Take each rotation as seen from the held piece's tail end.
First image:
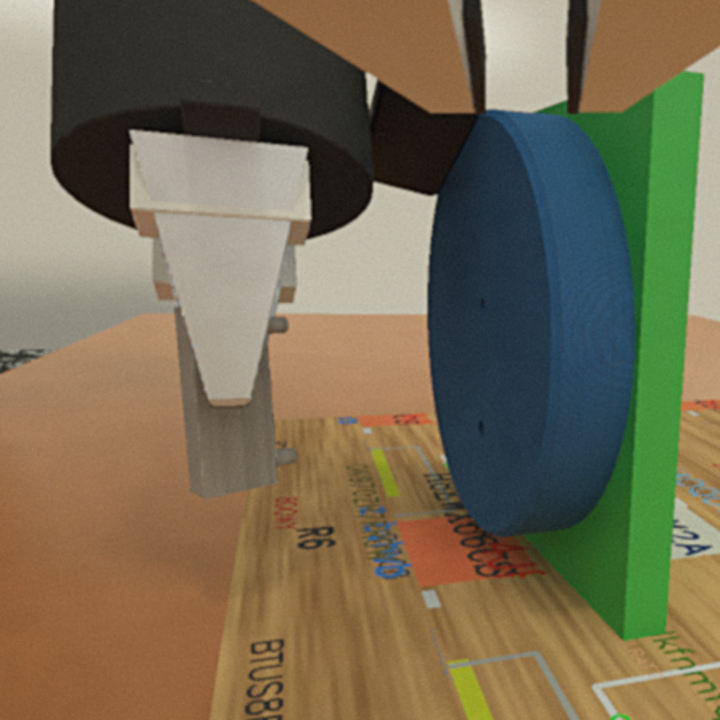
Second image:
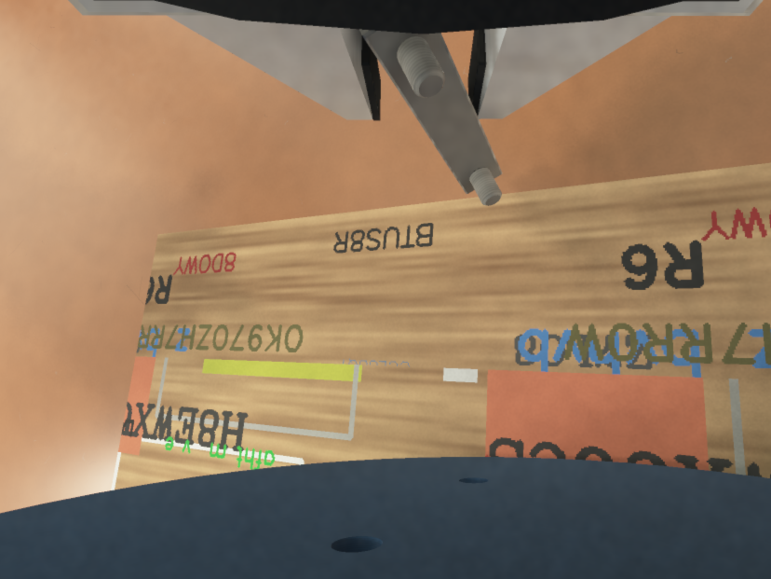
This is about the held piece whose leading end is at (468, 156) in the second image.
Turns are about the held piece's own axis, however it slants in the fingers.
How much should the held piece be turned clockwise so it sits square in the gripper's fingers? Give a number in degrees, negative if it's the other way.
-22
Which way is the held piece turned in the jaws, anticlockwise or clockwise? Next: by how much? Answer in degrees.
Clockwise, 22 deg
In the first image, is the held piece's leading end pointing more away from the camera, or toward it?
Away
